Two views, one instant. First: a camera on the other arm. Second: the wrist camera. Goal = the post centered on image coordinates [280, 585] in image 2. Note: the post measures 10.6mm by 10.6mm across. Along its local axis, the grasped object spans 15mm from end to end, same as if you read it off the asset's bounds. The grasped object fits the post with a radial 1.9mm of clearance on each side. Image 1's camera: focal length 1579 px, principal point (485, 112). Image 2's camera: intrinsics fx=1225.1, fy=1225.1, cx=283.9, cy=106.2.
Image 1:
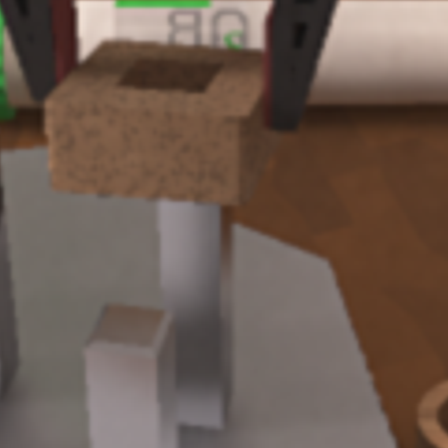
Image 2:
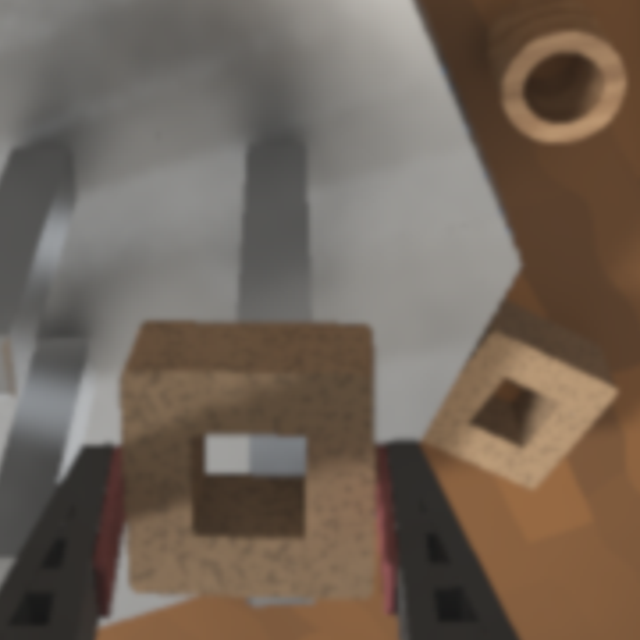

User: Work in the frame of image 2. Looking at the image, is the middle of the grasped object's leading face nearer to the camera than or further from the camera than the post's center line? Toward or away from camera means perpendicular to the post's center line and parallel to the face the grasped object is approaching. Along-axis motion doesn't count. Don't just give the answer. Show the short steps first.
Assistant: Image 2: leading end at (257, 427), post at (280, 585)
Image 1: leading end at (172, 160), post at (129, 325)
Let g be the gap along the axis, d the offset away from image 2's camera, and s the offset to the right in image 2
s ≈ -3.6 mm
In image 2 it looks -20.2 mm out along the axis: 0.74 g + 0.67 d + 0.01 s = -20.2
In image 1 it looks 26.4 mm out along the axis: 0.76 g - 0.62 d - 0.21 s = 26.4
Solving: g = 4.8 mm, d = -35.4 mm
Final answer: Nearer

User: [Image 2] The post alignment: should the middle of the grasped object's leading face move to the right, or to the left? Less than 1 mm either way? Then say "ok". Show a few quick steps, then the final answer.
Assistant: Leading end at (257, 427), post at (280, 585)
Gap along the axis ≈ 5.0 mm
Pushed straight on, it lands at (258, 403)
Its miss has a component of 24.7 px to the left
Scale that way ≈ 6.8 px/mm
Offset = 24.7 / 6.8 = 3.6 mm
Final answer: Right

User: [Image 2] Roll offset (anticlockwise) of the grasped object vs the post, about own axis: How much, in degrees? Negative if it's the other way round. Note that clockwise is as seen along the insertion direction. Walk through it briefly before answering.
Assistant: Across its leading end, its midline runs from (143, 425) to (372, 428)
Matched to the post, that would run from (143, 425) to (372, 428)
So it's rolled about 0°
Final answer: 0

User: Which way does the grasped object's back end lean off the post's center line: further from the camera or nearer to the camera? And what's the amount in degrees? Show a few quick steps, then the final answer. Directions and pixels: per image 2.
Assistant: Leading end at (257, 427)
10 mm back along its center line: (251, 466)
If it were straight, that would be at (256, 479)
The difference has a component of 11.9 px nearer to the camera
At about 5.9 px/mm, that's 11.9 / 5.9 = 2.0 mm
Its back end leans asin(2.0 / 10) = 12° that way, so its leading end points further from the camera
Final answer: 12° nearer
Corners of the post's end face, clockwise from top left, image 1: (109, 303), (165, 310), (150, 347), (93, 340)
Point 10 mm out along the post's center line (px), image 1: (127, 272)
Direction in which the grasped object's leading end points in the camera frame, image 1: [-0.05, 0.93, 0.36]
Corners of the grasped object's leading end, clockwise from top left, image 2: (138, 319), (373, 322), (372, 530), (147, 526)
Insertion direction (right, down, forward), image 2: [0.00, -0.44, 0.90]
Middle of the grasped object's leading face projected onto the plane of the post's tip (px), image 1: (173, 185)
